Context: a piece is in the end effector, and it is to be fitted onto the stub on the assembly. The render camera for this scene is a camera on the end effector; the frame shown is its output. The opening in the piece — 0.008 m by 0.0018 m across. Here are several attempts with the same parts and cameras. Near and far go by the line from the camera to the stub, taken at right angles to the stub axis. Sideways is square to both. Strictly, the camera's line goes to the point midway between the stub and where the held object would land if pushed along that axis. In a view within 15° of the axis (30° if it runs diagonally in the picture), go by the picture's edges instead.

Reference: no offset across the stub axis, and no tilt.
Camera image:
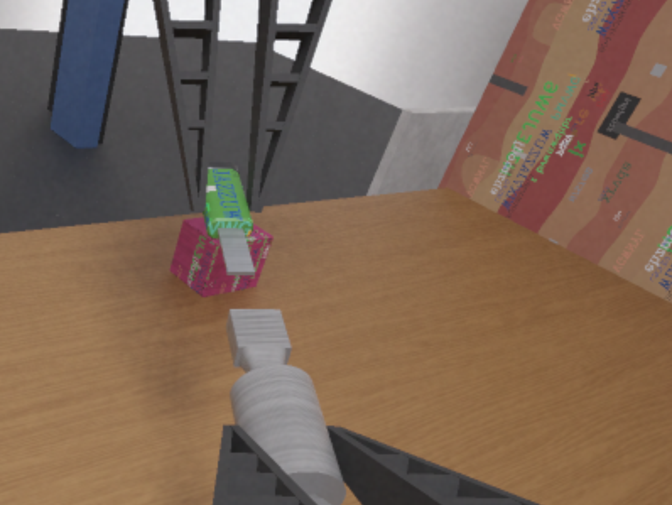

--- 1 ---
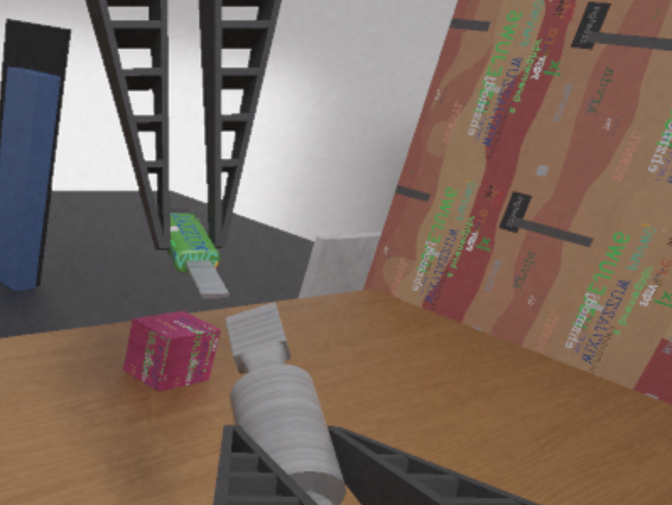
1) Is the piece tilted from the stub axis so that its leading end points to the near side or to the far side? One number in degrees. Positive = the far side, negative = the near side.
-6

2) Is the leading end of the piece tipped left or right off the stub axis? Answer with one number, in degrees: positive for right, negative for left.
10

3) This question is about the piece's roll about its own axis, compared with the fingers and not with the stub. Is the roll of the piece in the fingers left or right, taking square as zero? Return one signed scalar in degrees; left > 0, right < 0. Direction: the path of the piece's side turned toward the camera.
25
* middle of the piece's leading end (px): (252, 318)

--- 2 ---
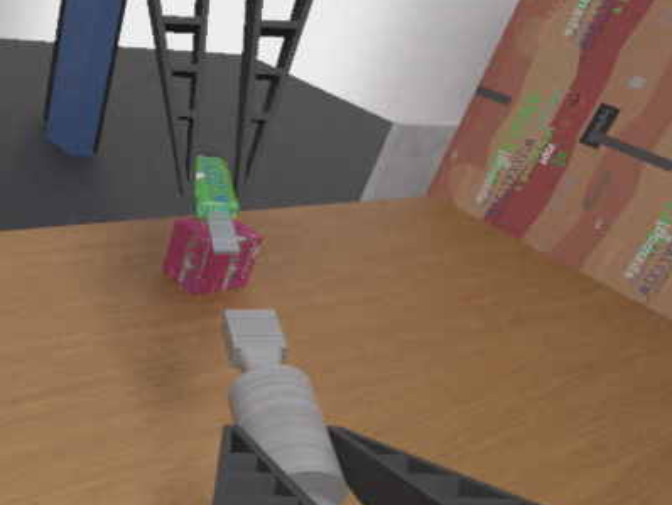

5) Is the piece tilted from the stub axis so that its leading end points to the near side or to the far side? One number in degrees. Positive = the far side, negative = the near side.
-1

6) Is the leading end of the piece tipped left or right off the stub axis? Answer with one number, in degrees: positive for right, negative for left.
-1

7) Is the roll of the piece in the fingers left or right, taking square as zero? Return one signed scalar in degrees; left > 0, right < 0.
0
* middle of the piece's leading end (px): (247, 319)

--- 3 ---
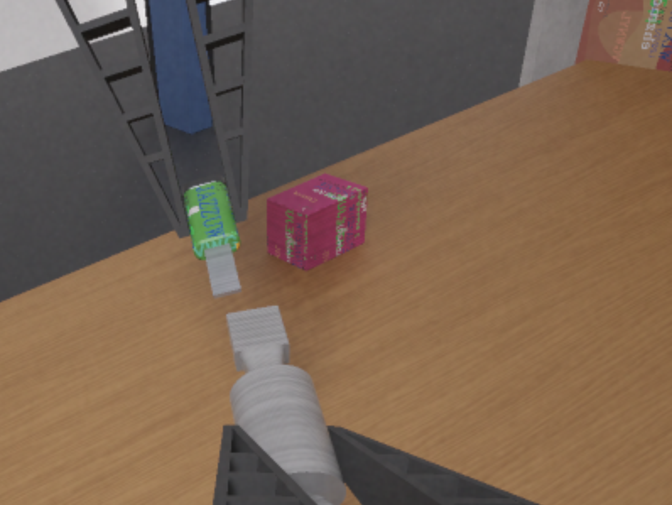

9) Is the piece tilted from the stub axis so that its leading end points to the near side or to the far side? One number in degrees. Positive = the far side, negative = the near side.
0

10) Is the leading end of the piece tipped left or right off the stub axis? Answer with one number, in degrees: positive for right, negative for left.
0

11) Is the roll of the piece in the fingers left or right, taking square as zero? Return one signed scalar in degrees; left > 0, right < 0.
14
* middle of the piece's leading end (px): (252, 318)

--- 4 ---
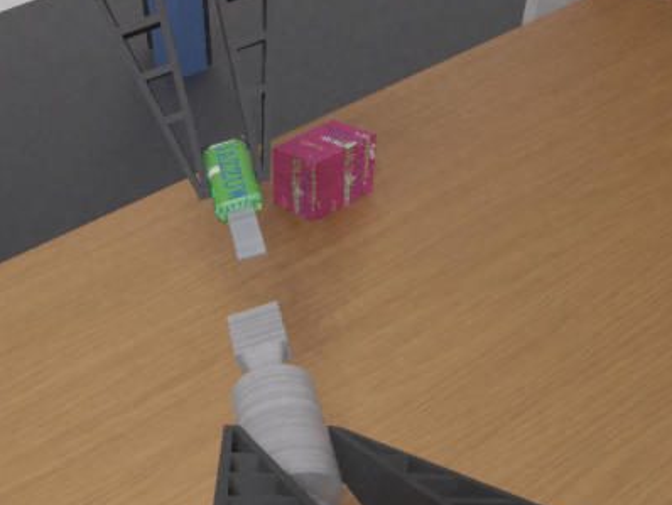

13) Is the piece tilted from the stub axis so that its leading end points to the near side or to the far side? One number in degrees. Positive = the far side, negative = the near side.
3

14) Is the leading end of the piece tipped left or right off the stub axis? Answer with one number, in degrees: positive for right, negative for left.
1

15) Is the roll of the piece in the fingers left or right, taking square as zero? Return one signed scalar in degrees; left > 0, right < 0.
26
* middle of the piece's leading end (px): (254, 317)

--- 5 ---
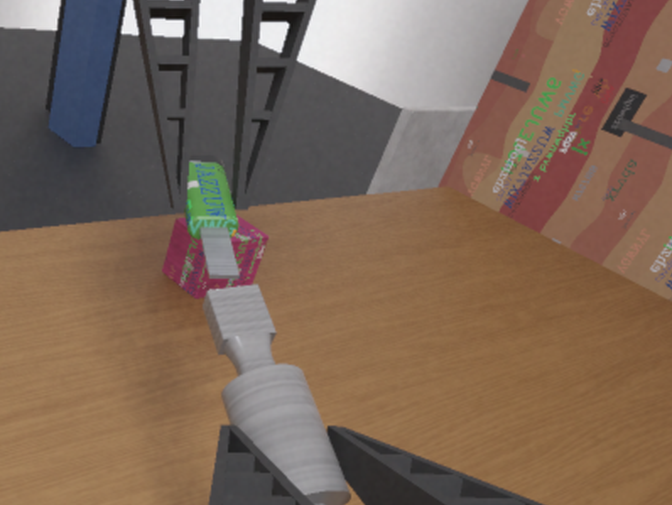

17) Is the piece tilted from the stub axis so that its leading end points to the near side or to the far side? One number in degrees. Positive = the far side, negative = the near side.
-16

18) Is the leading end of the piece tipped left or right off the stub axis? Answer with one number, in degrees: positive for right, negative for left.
-6

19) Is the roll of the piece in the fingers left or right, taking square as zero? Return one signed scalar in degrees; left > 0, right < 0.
-1
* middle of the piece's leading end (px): (229, 295)

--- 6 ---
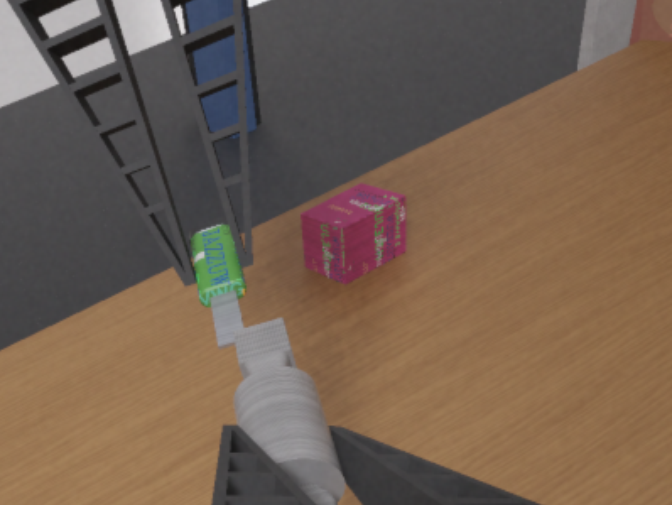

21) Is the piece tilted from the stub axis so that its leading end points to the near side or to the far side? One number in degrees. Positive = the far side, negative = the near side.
7

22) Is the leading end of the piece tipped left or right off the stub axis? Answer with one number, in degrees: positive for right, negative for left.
0

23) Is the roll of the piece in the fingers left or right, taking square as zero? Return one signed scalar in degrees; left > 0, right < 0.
23
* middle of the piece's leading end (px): (260, 334)

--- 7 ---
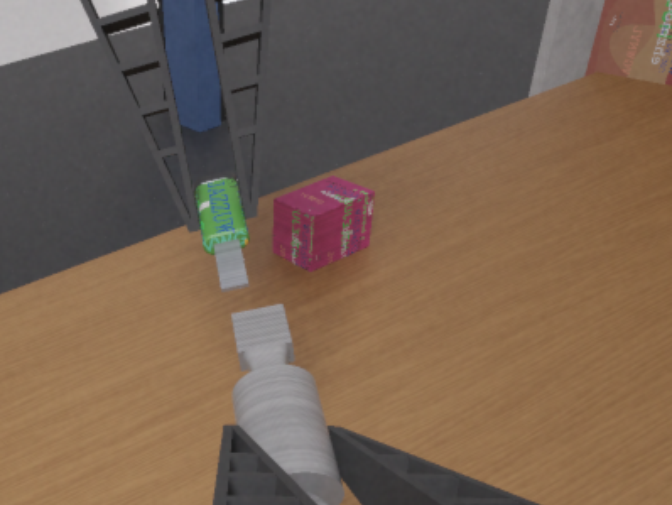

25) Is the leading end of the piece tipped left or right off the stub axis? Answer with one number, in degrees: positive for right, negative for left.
1

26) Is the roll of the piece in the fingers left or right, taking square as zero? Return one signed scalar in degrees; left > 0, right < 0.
18
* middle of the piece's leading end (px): (258, 317)
